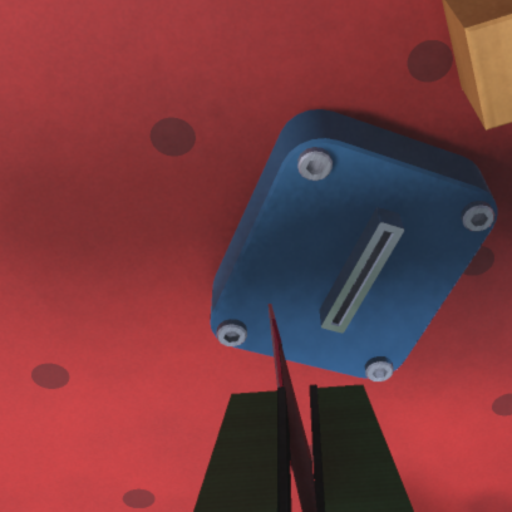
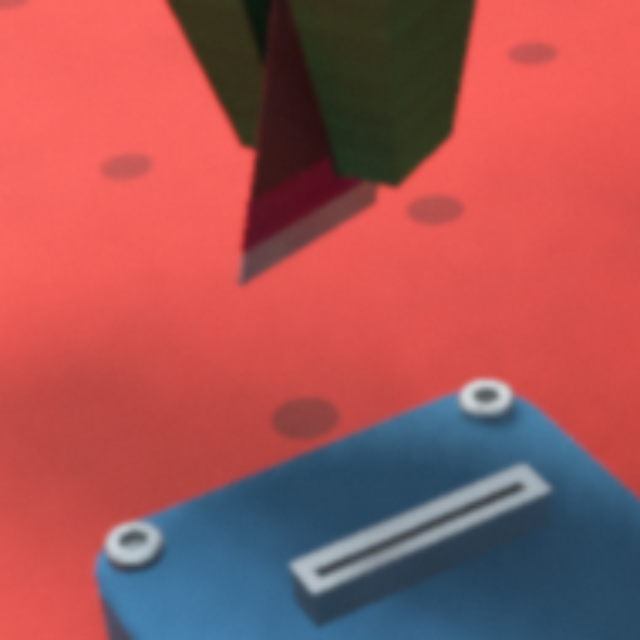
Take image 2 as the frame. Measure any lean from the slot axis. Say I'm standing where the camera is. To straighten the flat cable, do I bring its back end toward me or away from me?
Toward
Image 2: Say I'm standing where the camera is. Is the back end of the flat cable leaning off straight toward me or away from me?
Away
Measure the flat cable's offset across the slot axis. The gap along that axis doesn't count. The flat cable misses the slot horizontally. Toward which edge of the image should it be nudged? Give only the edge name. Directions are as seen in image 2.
right
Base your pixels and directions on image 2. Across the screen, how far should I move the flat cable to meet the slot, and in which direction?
9.8 mm to the right
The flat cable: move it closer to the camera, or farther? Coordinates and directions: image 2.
Closer
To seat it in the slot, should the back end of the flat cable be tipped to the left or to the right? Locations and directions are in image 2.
left
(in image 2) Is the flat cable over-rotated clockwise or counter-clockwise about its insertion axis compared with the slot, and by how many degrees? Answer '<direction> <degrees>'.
counter-clockwise 26
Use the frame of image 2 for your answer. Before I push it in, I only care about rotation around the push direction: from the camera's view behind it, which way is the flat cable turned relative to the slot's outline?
Counterclockwise
